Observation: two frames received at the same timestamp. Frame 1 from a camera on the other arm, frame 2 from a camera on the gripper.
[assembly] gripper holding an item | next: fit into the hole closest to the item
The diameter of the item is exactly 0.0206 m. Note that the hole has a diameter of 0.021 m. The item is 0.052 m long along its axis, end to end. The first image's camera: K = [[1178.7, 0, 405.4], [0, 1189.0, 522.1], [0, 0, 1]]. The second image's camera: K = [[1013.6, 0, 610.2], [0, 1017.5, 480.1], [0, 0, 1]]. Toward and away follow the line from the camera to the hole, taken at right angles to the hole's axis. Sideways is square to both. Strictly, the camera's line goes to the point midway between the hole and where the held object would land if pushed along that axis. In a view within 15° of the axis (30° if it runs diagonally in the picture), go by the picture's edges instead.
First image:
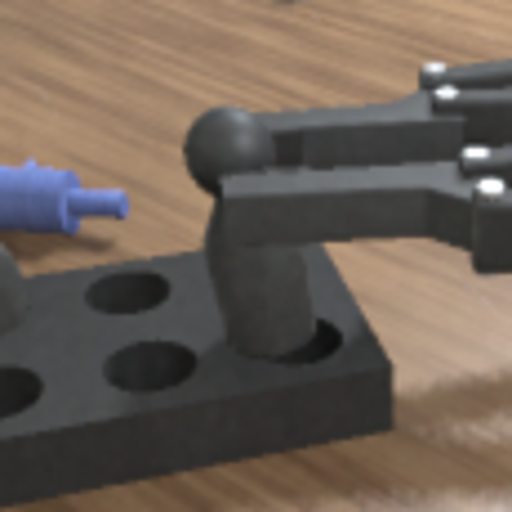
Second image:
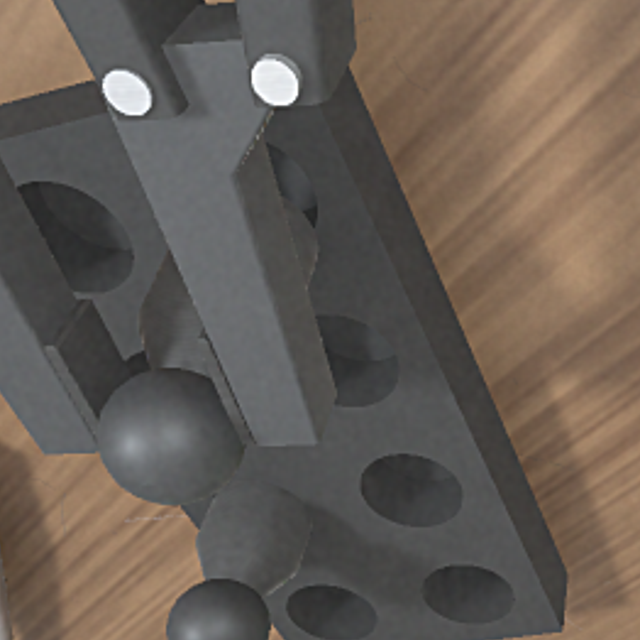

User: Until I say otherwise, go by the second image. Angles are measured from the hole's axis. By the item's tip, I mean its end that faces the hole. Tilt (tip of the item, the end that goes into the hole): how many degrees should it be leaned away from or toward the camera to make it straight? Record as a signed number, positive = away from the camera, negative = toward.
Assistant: 6°
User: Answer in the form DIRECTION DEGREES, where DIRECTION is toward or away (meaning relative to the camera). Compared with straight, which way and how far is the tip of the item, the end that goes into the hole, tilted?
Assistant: toward 6
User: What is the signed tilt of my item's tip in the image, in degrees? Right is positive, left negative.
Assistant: -4°
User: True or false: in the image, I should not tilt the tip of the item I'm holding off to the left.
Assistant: True
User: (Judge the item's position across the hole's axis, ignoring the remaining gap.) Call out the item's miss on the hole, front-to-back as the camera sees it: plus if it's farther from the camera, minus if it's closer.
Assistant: +5 mm
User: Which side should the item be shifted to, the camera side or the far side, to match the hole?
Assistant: The camera side, 5 mm.
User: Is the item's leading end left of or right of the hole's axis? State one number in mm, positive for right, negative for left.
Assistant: 3
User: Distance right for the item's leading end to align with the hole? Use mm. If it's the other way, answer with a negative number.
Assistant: -3
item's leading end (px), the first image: (272, 334)
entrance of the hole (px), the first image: (297, 339)
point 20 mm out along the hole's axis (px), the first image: (291, 260)
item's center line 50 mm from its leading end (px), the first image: (221, 119)
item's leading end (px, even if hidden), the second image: (254, 233)
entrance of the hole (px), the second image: (250, 197)
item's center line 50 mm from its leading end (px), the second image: (157, 478)
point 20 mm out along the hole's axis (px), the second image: (210, 267)
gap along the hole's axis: 1 mm
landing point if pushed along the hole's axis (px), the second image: (256, 229)
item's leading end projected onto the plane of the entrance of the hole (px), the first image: (272, 339)
